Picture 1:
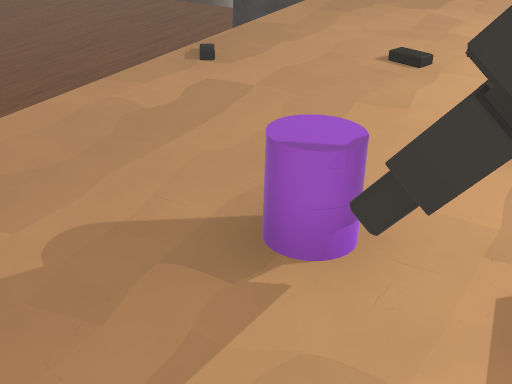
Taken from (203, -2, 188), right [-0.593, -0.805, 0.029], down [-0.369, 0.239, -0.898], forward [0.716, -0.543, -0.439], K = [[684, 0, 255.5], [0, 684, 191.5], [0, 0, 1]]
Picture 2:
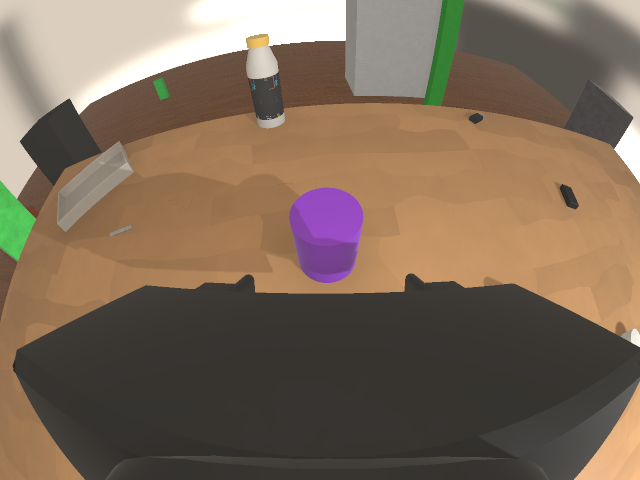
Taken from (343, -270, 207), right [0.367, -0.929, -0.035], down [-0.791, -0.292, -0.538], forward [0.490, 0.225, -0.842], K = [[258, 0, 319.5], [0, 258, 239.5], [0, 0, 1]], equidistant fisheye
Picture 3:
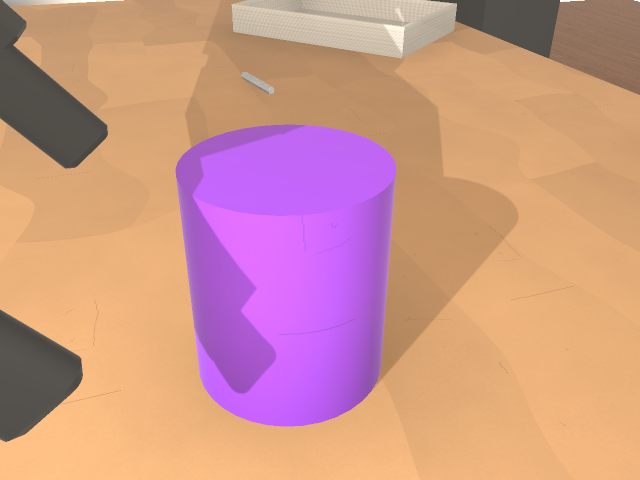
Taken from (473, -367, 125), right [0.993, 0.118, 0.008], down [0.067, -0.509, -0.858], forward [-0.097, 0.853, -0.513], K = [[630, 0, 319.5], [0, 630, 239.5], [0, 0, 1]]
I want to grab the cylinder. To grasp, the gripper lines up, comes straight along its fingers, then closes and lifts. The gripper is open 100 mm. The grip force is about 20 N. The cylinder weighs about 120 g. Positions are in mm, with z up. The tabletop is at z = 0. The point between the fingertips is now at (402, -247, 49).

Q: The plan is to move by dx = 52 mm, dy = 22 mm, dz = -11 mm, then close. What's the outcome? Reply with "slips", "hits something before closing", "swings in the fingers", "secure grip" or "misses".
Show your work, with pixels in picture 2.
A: Open fingertips: (265, 227) and (388, 226)
Their height above the table: 38 mm
Way in: clear.
The fingers overlap it by 39 mm from their tips.
Width at the pads: 52 mm
Once gripped, the pads press on it head-on.
Weight: about 120 g
Center of mass: (326, 237)
The pads can hold that.
Answer: secure grip

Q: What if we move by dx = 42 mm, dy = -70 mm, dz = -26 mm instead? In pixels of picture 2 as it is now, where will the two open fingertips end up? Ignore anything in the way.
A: (369, 282) and (479, 277)

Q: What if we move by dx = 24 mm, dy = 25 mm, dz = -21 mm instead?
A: (249, 260) and (374, 260)

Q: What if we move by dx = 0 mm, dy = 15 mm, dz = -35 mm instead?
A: (251, 296) and (375, 297)

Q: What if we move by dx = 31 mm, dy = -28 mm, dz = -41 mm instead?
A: (314, 284) and (429, 282)

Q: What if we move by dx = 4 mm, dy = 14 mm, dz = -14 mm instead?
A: (247, 282) and (382, 283)

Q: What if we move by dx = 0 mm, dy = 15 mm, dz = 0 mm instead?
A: (237, 279) and (383, 279)

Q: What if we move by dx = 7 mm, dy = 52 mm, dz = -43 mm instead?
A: (222, 278) and (334, 280)

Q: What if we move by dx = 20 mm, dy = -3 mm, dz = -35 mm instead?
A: (281, 283) and (402, 282)
